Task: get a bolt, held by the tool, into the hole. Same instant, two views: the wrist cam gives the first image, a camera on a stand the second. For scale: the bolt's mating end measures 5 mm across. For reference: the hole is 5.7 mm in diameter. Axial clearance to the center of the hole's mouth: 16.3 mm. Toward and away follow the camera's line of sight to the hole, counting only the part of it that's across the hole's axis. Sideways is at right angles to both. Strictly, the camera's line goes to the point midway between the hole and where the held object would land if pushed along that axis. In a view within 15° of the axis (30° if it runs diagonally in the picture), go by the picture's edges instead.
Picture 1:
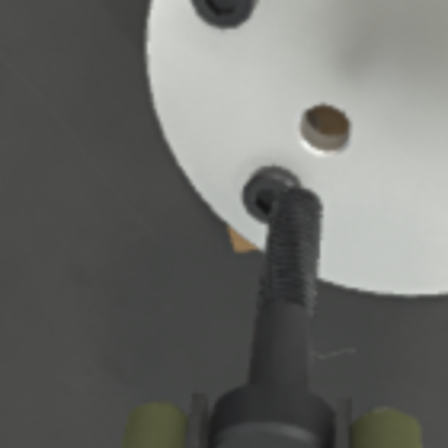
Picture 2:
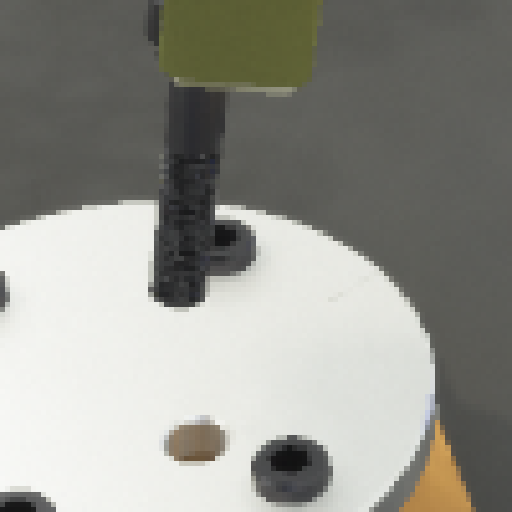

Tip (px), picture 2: (177, 294)
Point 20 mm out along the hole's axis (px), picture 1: (289, 227)
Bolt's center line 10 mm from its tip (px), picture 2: (188, 193)
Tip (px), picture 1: (297, 205)

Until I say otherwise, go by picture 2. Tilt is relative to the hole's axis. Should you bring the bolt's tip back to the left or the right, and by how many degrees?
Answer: The right, 11°

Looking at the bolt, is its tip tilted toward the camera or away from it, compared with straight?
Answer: toward
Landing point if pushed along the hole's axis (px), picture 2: (194, 439)
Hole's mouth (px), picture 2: (196, 439)
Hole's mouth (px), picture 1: (324, 129)
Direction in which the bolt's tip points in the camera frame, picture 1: [-0.04, -0.59, 0.81]
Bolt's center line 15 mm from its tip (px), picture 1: (284, 324)
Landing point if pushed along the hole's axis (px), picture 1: (324, 128)

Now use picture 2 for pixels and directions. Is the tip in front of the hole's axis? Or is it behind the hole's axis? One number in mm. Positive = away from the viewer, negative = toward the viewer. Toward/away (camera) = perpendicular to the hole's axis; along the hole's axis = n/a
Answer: 0.0
